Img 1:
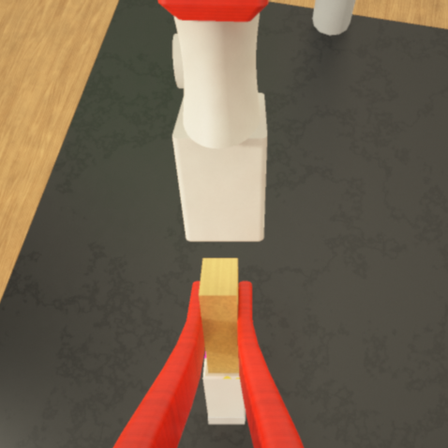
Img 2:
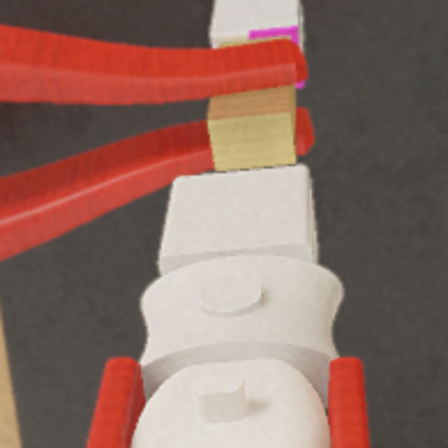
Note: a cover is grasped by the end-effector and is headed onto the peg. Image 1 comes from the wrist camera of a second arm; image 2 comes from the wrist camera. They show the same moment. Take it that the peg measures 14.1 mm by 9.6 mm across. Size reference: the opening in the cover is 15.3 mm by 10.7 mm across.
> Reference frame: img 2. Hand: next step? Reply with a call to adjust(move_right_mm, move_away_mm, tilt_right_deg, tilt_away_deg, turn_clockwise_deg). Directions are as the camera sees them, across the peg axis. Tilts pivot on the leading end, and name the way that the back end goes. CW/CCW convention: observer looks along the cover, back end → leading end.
adjust(-0.1, -2.8, 0, 0, 0)
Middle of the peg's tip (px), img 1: (219, 275)
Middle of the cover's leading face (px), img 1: (226, 213)
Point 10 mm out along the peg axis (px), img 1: (217, 246)
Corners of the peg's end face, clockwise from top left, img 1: (203, 258), (237, 258), (236, 295), (198, 295)
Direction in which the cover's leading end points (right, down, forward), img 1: [0.00, 0.71, 0.70]
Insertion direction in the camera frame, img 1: [0.00, 0.71, 0.70]
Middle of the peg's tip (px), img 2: (252, 142)
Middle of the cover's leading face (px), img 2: (247, 216)
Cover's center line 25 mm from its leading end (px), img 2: (241, 308)
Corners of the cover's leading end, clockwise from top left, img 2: (172, 176), (308, 163), (318, 254), (190, 266)
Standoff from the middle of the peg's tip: 20.3 mm
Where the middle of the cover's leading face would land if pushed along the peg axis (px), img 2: (251, 157)
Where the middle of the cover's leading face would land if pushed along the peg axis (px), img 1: (229, 277)
